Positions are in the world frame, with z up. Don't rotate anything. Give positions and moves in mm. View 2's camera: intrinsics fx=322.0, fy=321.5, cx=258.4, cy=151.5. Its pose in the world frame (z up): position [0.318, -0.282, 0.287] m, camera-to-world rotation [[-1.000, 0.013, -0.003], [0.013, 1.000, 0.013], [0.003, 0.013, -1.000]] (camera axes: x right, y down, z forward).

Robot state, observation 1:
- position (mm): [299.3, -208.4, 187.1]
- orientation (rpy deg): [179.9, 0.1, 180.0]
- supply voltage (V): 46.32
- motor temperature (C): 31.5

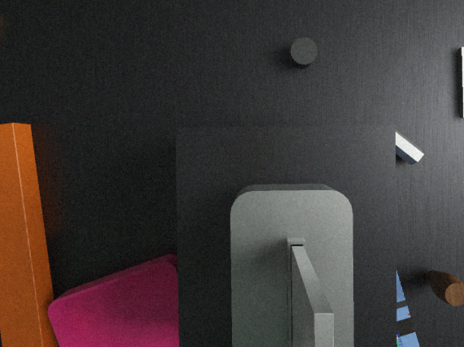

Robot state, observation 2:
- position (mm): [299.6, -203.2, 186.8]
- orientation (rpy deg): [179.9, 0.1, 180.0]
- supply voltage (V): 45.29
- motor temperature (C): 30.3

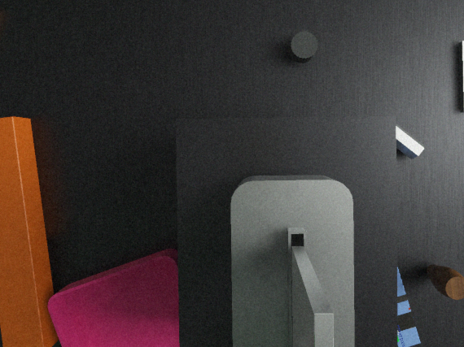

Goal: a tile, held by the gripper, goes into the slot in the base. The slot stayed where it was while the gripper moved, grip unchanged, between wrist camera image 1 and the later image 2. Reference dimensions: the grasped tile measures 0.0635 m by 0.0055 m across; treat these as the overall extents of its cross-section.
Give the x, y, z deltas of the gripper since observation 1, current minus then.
[0.3, 5.2, -0.3]
